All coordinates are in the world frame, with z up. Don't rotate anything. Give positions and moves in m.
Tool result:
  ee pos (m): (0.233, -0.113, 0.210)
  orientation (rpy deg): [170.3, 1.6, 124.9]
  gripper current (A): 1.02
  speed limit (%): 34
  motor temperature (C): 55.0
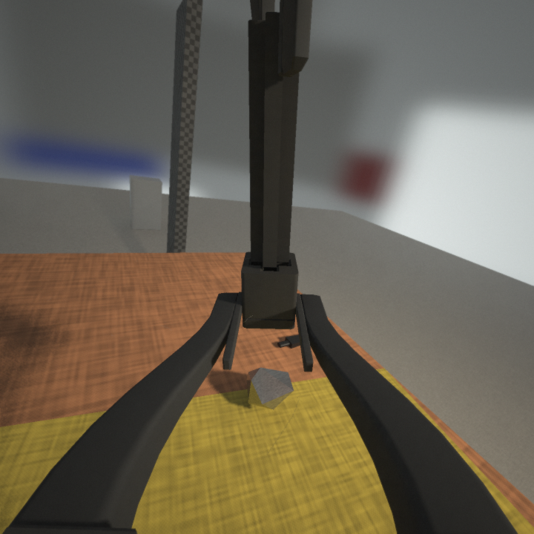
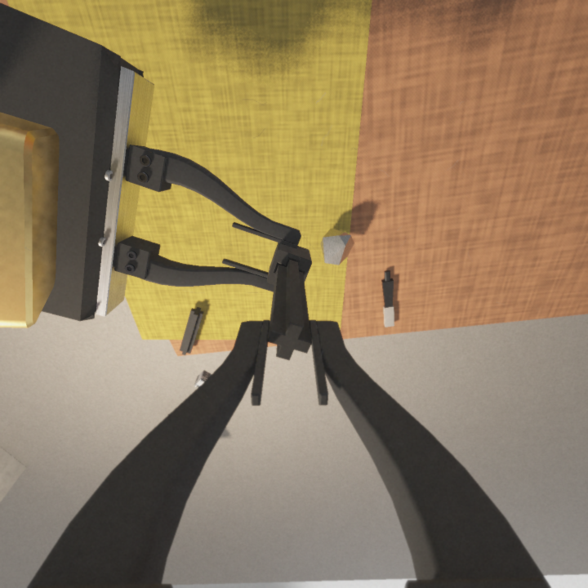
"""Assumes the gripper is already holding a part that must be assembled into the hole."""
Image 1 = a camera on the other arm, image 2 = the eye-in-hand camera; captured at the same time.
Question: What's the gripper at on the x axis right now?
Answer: 0.233 m
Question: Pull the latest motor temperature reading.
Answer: 55.0 C
